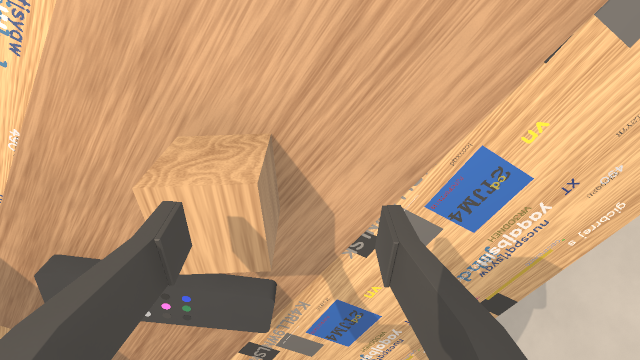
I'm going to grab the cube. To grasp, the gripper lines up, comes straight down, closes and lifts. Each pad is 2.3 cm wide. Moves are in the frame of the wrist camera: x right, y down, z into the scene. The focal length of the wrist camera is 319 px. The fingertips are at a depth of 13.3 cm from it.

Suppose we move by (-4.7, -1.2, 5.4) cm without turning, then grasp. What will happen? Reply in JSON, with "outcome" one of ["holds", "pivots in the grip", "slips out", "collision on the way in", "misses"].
{"outcome": "holds"}
